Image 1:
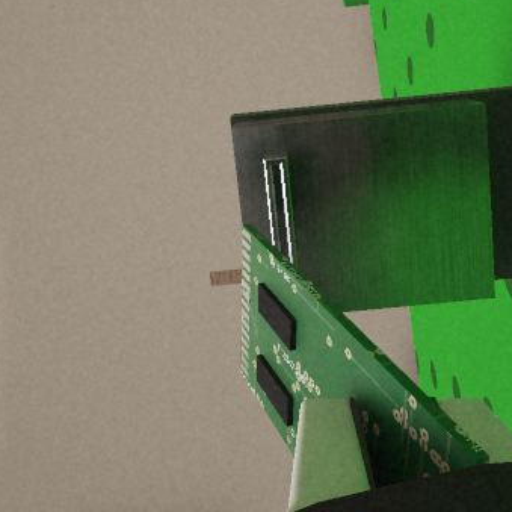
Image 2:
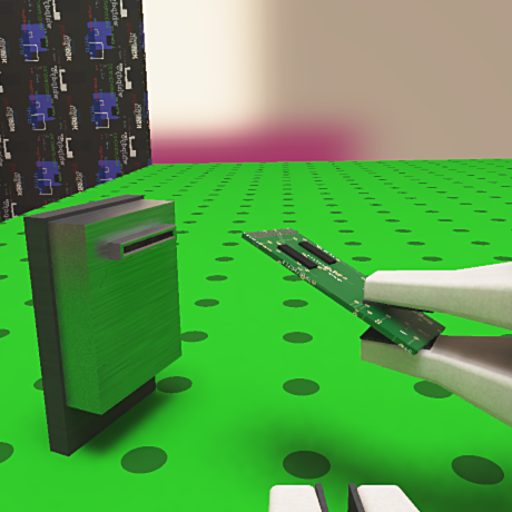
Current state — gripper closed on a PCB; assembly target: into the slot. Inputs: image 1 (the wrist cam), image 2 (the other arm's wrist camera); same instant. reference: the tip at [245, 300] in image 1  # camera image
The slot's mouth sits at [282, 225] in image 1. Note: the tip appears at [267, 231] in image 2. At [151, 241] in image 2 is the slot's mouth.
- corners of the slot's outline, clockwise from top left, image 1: [271, 166], [280, 165], [292, 282], [284, 282]
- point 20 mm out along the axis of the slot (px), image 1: [281, 249]
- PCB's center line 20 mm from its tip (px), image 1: [292, 360]
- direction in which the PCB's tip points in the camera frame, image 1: [-0.43, -0.27, 0.86]
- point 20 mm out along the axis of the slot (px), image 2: [199, 245]
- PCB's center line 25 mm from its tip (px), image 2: [329, 272]
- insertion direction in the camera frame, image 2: [-0.90, -0.09, 0.43]
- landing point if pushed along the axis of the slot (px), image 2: [149, 223]
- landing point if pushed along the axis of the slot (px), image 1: [256, 228]

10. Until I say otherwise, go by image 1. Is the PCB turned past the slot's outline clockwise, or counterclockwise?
clockwise

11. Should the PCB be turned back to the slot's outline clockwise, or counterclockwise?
counterclockwise

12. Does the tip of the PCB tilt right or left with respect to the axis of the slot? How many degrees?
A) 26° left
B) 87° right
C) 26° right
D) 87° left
A

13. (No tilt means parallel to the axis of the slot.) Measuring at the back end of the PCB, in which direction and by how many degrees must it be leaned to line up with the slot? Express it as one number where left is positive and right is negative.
+26°

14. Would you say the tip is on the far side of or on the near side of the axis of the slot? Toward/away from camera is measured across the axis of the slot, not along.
far side

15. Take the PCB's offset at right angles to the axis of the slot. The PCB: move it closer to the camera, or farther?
Closer

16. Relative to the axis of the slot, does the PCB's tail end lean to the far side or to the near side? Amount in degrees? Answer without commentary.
far side, 6°

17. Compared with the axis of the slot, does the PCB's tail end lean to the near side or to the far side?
far side

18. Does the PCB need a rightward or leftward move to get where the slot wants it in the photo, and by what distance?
Rightward, 6.7 mm

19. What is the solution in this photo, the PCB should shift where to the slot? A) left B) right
B
